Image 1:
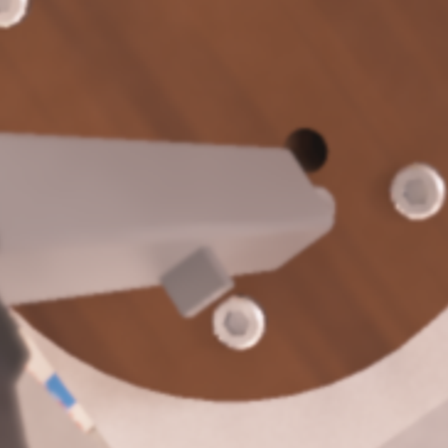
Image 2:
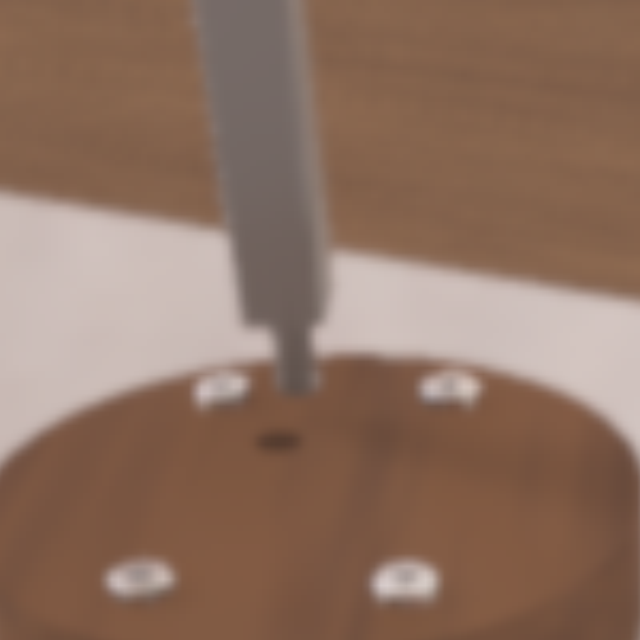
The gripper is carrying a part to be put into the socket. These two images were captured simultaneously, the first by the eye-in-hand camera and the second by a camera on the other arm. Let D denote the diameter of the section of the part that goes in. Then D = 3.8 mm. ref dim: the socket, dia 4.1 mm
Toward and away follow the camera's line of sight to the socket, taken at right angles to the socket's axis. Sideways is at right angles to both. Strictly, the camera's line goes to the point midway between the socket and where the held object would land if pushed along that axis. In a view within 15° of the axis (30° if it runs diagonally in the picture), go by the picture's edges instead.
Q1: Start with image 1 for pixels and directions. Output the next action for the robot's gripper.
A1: Tilt the part's tail end 8.2 degrees toward the bottom of the picture, pivoting on its tip. Shift the part 5 mm toward the top of the picture. Then guide it straight in.
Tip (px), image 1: (315, 207)
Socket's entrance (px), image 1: (305, 151)
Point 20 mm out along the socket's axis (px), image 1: (219, 179)
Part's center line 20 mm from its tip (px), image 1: (209, 211)
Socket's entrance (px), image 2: (278, 441)
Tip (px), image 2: (298, 385)
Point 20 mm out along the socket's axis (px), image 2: (259, 218)
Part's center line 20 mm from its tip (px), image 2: (271, 175)
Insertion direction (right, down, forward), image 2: [0.06, 0.83, 0.55]
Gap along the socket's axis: 3 mm
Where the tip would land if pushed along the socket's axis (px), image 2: (301, 418)
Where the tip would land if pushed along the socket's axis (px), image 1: (326, 202)
